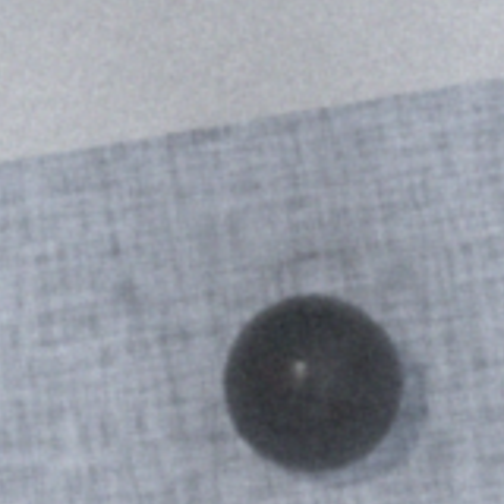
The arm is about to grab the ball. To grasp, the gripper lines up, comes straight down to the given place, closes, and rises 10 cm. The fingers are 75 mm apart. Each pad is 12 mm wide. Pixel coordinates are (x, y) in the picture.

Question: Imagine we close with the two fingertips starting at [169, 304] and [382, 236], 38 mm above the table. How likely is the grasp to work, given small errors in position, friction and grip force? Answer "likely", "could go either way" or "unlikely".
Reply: unlikely
